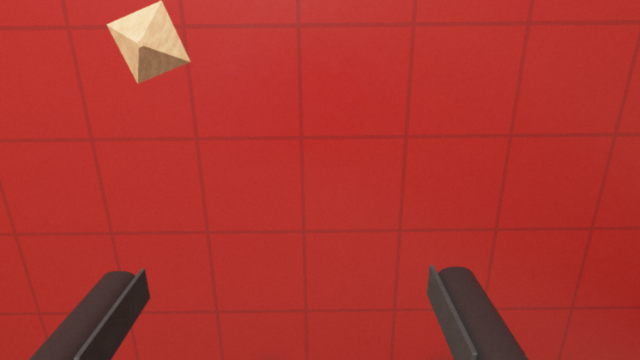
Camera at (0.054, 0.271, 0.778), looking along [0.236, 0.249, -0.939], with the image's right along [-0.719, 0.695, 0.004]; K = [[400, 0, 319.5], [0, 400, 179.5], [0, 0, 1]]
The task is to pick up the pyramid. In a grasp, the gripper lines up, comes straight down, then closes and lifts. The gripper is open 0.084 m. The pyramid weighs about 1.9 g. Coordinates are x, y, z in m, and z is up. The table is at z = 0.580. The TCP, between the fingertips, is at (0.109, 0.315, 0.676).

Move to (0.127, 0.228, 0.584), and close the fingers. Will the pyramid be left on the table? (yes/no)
yes

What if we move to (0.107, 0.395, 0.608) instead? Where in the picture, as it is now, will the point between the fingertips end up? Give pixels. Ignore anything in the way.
(413, 297)

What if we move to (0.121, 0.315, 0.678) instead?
(260, 309)
